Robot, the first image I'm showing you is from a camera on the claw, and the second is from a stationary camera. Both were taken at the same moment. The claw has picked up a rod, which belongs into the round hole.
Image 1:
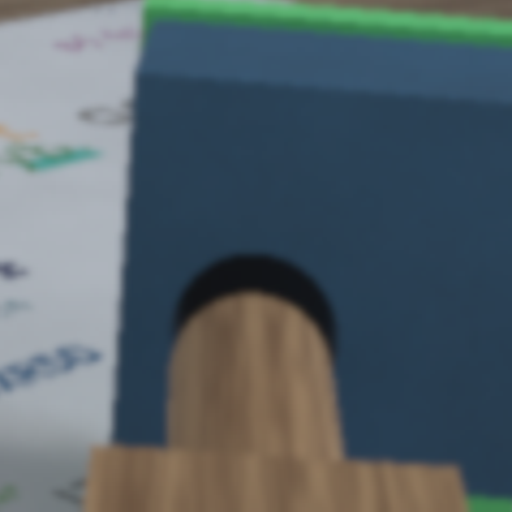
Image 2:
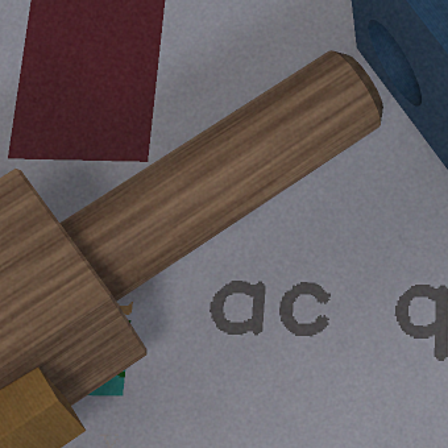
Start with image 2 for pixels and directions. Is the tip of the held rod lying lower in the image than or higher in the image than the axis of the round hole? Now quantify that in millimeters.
Lower, 0.3 mm
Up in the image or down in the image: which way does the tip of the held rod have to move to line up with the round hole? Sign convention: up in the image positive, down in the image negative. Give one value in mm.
0.3
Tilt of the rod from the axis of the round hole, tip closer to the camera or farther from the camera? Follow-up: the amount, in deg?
Farther, 1 degree
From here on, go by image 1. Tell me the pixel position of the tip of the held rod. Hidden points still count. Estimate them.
(250, 367)
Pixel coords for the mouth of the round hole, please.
(254, 337)
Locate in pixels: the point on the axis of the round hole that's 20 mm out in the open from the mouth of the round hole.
(245, 413)
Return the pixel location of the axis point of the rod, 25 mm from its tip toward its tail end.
(255, 474)
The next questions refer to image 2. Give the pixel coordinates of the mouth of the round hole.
(394, 63)
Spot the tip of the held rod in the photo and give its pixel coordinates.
(363, 83)
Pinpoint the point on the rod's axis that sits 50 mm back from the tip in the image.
(107, 249)
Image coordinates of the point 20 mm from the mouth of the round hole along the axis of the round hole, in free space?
(292, 122)
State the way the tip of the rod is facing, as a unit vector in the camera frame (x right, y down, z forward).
[0.79, -0.57, 0.24]
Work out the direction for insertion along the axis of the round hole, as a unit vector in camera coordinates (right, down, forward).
[0.82, -0.52, 0.22]
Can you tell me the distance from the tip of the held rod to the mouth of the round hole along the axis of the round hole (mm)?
6.2 mm
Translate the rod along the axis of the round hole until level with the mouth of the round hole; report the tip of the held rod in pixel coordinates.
(394, 65)
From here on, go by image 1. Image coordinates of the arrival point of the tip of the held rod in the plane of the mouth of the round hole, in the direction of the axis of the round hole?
(252, 345)
